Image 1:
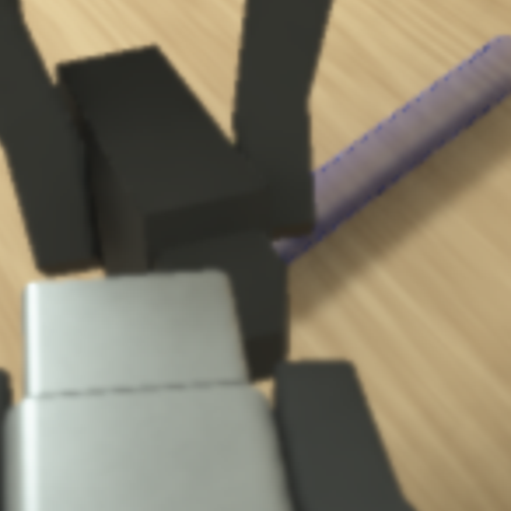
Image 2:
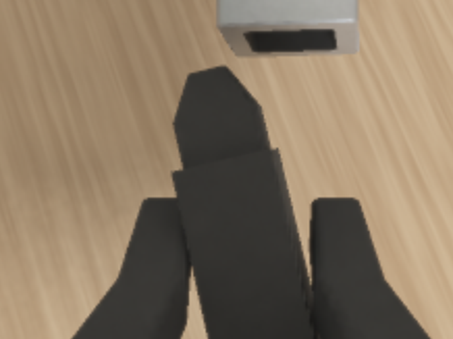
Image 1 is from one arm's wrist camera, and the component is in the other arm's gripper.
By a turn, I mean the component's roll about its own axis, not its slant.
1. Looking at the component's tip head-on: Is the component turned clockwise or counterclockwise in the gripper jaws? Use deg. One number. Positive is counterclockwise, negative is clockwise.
-5
